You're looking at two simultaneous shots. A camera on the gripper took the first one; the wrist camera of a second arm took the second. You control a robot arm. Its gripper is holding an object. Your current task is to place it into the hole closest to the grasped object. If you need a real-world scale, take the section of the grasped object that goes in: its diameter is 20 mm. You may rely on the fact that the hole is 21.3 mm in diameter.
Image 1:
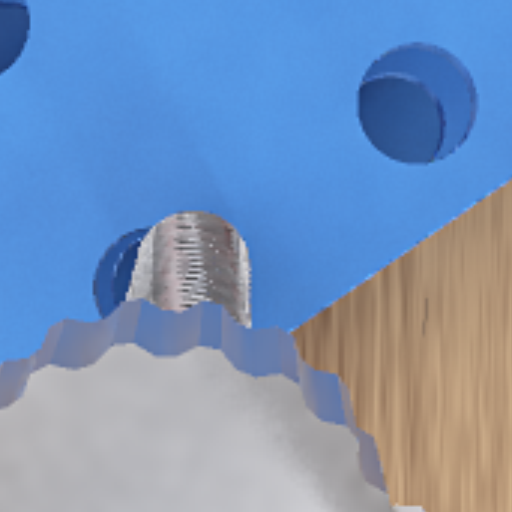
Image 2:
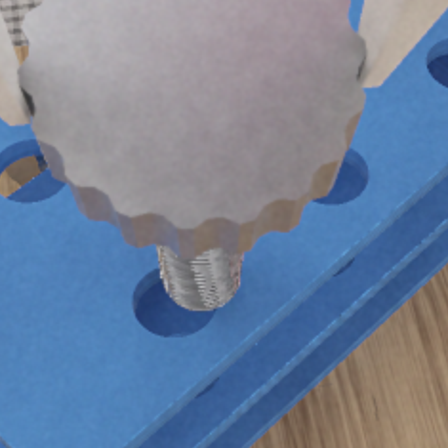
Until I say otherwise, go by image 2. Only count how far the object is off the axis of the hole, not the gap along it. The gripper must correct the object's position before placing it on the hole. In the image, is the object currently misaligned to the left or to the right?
To the right

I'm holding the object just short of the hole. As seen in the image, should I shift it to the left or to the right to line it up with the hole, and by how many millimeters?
To the left, 7 mm

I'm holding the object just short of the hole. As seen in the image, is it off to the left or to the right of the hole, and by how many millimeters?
To the right, 7 mm

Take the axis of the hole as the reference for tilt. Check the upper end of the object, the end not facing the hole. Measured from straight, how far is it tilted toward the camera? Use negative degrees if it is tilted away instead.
17°

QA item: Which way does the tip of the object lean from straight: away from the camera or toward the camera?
The tip leans 17° away from the camera.

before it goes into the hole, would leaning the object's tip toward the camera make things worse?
no

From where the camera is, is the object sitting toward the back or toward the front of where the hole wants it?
back

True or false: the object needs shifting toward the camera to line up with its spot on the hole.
True
